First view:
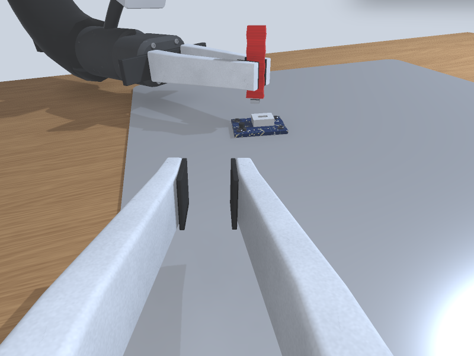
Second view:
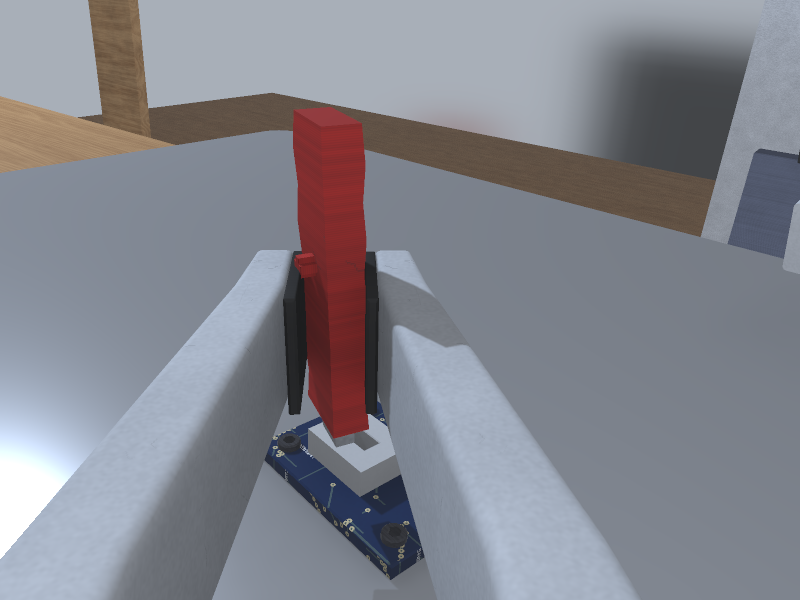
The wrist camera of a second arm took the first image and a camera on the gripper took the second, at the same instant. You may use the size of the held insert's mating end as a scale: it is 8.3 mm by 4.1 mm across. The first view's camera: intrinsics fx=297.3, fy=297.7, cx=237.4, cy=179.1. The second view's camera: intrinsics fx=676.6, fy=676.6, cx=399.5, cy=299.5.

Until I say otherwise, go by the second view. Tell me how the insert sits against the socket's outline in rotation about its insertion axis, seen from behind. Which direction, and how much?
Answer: Clockwise, 18 degrees
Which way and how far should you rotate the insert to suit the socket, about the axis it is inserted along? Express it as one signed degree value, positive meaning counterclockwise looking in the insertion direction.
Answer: +18°
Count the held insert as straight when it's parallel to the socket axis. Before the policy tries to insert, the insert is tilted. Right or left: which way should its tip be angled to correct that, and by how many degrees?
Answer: Left, 3 degrees
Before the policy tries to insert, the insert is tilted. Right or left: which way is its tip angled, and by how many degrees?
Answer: Right, 3 degrees
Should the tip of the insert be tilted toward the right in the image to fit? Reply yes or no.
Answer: no
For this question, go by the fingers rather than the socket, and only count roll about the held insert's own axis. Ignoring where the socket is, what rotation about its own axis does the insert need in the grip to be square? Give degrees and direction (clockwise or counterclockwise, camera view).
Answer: 21° clockwise
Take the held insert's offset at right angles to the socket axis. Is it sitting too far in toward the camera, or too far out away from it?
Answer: Too far in toward the camera
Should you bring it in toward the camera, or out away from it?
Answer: Out away from it
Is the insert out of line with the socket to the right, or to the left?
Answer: left
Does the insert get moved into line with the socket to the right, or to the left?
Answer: right
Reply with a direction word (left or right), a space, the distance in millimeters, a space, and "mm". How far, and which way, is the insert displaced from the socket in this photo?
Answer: left 4.8 mm
